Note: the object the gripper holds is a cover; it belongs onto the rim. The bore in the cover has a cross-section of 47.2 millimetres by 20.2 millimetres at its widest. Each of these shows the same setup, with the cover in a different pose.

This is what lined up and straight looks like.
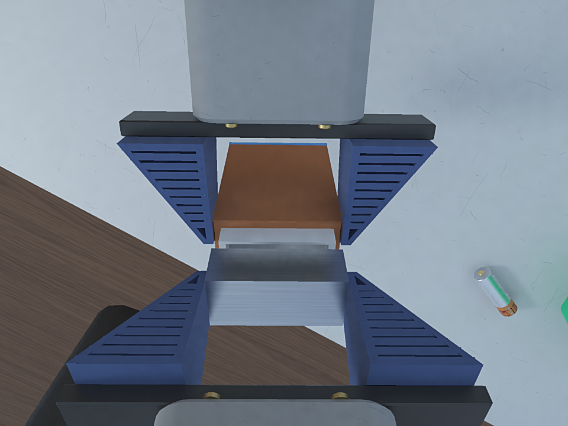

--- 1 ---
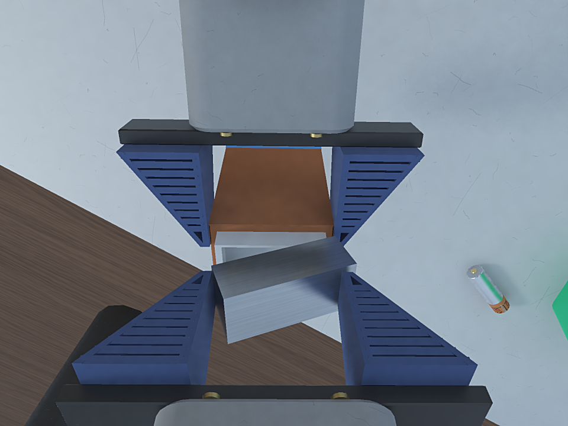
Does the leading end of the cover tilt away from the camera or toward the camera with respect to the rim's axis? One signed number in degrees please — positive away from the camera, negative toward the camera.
1
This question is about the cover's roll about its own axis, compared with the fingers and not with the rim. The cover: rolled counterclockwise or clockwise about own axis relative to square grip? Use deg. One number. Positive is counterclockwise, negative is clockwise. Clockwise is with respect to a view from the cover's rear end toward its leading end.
0
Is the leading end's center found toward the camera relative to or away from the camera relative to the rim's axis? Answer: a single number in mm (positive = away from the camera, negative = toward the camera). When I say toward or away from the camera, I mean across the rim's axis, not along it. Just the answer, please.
-5.5
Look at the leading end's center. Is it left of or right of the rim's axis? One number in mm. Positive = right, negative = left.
1.9
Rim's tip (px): (271, 263)
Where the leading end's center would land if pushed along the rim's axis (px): (275, 253)
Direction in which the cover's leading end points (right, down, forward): [-0.36, -0.54, 0.76]

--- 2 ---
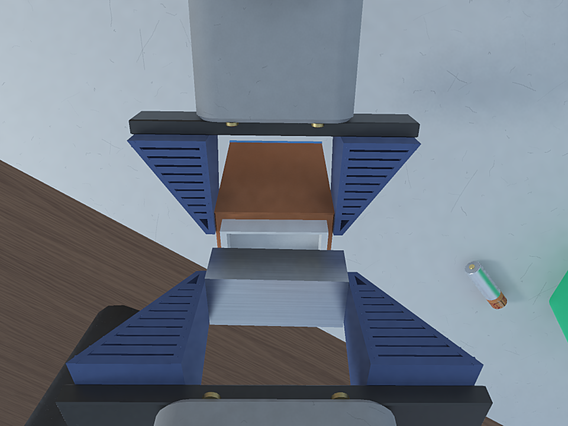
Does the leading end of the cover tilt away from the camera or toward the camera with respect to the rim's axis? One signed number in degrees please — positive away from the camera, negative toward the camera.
2
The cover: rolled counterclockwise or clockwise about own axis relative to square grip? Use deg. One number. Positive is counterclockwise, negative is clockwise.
0
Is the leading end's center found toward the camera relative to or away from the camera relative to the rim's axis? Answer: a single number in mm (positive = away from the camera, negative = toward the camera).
-4.8
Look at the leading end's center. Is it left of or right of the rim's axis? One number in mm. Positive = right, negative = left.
1.6
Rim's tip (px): (274, 249)
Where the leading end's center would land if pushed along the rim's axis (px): (278, 240)
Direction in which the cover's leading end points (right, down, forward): [0.01, -0.55, 0.84]
